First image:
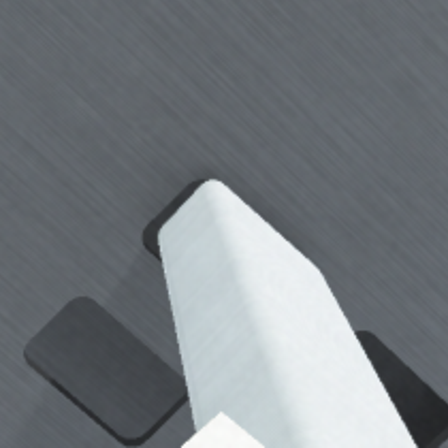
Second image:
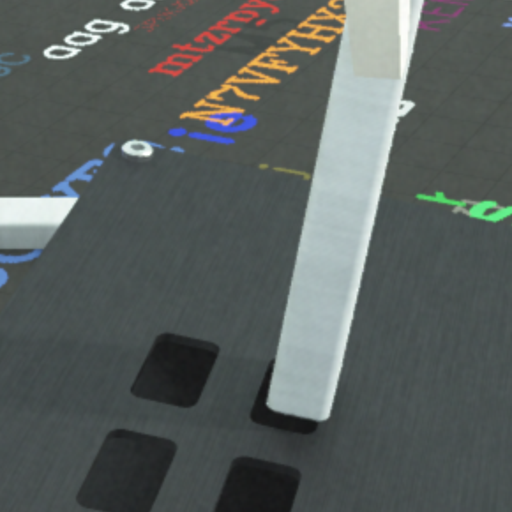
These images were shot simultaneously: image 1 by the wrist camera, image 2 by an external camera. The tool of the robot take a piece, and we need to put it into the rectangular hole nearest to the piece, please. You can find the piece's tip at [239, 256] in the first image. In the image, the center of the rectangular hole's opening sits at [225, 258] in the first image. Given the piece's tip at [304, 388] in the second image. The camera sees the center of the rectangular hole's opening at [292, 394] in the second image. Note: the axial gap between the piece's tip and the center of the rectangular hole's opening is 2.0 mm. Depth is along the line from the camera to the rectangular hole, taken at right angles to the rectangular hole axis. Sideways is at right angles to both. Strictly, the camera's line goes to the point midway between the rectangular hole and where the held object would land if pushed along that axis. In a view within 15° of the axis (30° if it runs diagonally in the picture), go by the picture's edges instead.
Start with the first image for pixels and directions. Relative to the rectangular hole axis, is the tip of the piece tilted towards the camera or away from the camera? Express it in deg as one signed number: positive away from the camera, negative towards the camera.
+4
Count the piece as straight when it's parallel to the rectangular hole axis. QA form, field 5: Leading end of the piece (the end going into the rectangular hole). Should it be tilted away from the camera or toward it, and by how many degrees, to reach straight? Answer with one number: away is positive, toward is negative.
-4°
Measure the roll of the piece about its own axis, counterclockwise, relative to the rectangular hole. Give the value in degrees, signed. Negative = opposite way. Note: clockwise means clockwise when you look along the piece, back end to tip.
+2
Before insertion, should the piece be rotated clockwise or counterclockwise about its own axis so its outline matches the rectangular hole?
clockwise
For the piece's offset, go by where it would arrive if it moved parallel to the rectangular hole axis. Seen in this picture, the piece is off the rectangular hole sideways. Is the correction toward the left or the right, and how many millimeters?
Toward the left, 2 mm
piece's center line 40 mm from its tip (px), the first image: [306, 430]
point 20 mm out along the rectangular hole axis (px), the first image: [255, 341]
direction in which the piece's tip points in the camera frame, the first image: [-0.08, -0.11, 0.99]
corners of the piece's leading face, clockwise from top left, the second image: [285, 356], [337, 367], [323, 422], [269, 410]
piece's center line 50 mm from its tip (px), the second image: [361, 120]
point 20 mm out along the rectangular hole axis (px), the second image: [309, 296]
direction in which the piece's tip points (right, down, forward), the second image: [-0.22, 0.89, 0.40]
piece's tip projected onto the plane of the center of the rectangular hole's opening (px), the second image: [302, 397]
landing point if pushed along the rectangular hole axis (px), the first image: [236, 249]
